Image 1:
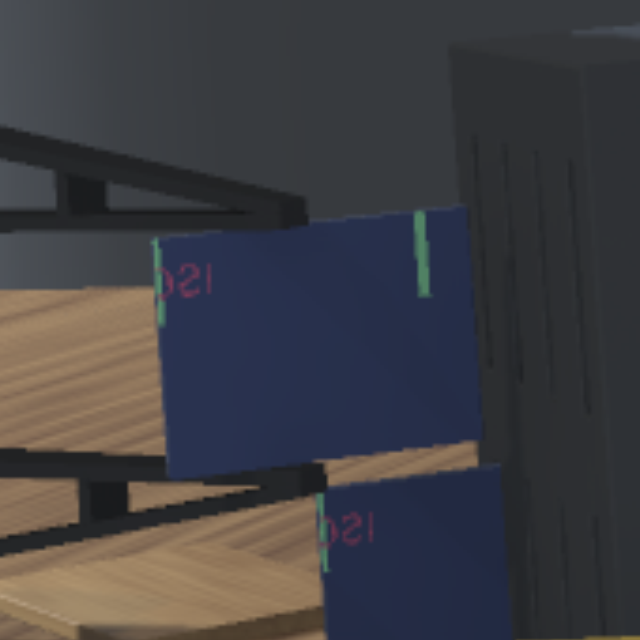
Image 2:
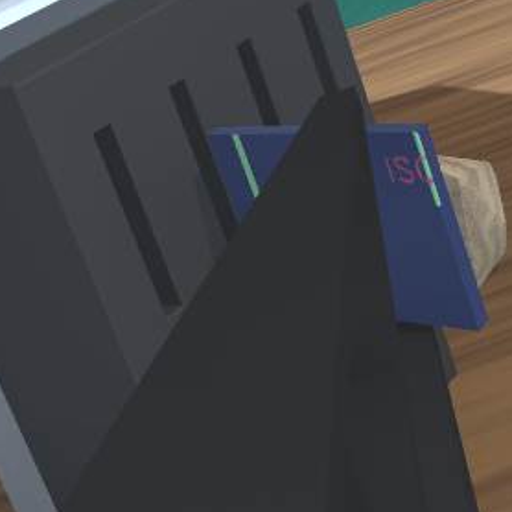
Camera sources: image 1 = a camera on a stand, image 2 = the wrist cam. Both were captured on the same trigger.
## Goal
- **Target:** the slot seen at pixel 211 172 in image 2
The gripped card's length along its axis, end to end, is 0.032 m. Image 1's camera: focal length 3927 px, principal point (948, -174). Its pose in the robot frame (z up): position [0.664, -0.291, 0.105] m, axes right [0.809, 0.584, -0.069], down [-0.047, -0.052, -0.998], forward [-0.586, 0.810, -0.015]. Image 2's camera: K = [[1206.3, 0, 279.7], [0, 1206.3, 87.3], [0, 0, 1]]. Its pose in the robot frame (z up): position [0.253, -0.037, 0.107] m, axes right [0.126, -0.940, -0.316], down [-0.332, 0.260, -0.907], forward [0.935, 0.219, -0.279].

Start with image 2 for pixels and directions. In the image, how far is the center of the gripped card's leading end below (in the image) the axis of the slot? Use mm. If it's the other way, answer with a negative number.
5.4

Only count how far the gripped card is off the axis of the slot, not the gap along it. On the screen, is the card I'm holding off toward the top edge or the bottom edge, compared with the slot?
bottom

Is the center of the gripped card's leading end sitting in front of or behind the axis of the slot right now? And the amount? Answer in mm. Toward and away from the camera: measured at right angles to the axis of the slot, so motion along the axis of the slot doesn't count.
2.0 mm behind
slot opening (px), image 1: (511, 263)
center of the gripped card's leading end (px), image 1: (473, 322)
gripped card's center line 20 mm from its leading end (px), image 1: (280, 345)
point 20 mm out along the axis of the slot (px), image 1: (318, 285)
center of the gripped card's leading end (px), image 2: (243, 217)
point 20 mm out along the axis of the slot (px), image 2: (329, 175)
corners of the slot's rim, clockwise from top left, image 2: (170, 88), (185, 78), (249, 252), (236, 263)
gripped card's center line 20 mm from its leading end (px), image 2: (367, 224)
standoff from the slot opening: 4.1 mm
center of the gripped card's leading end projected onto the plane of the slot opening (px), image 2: (221, 216)
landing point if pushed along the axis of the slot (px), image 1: (512, 317)
